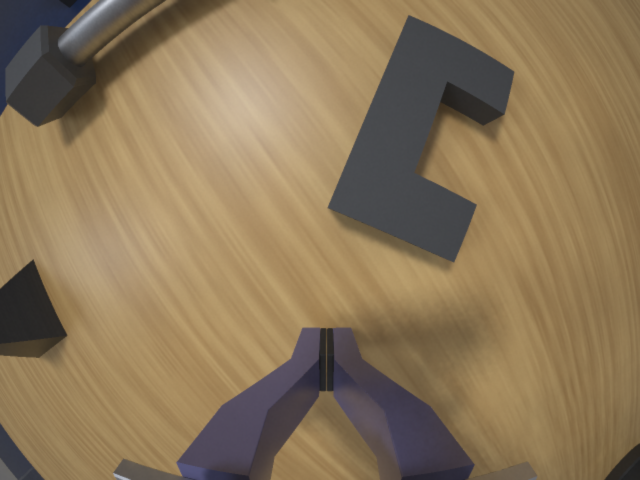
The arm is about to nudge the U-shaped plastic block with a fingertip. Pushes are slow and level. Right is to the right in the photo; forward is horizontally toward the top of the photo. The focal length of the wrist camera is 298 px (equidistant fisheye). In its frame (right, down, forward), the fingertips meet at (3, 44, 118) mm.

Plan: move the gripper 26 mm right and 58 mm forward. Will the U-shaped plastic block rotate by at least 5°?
No
